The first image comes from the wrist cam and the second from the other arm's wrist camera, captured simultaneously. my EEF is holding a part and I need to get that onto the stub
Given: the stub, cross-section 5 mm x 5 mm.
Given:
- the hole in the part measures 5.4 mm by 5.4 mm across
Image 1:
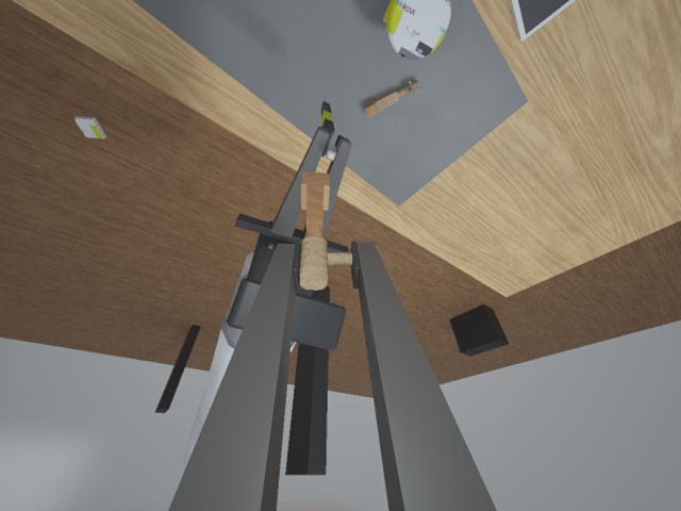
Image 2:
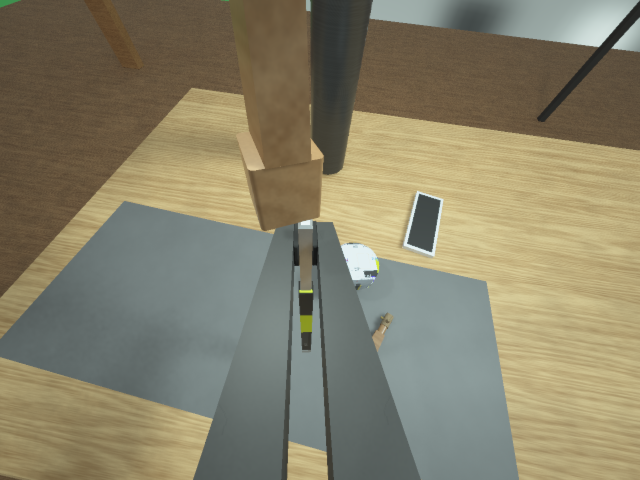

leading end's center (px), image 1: (315, 184)
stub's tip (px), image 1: (331, 156)
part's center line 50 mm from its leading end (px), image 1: (314, 237)
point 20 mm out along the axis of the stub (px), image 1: (332, 169)
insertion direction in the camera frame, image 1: [-0.07, -0.66, 0.75]
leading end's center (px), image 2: (284, 205)
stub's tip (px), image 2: (305, 221)
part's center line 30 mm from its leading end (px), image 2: (269, 54)
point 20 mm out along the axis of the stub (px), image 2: (304, 171)
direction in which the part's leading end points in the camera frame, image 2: [-0.04, 0.64, 0.77]
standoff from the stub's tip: 18.3 mm
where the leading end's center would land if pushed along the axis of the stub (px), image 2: (288, 249)
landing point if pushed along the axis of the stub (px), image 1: (315, 171)
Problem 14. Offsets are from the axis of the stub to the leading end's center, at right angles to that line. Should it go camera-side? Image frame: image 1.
Yes.
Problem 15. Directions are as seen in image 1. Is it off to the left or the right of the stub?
left
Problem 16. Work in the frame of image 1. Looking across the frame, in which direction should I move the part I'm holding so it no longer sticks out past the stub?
To the right.
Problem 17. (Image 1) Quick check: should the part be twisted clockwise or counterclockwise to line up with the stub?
clockwise
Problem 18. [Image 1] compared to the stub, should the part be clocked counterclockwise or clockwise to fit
clockwise
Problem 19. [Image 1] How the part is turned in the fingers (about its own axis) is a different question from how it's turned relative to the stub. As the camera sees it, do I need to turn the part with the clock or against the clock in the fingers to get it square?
against
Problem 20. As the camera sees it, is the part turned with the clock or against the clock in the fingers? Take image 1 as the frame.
with
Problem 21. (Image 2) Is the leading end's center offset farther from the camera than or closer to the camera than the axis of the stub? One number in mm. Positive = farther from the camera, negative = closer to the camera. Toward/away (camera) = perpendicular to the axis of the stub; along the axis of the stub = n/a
-11.9
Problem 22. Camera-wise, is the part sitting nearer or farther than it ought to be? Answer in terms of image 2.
nearer
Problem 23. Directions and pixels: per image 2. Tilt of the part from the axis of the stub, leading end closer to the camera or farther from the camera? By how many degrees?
0°
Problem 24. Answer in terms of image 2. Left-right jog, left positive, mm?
-5.9 mm
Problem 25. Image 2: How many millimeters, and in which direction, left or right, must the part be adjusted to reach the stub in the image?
5.9 mm, right
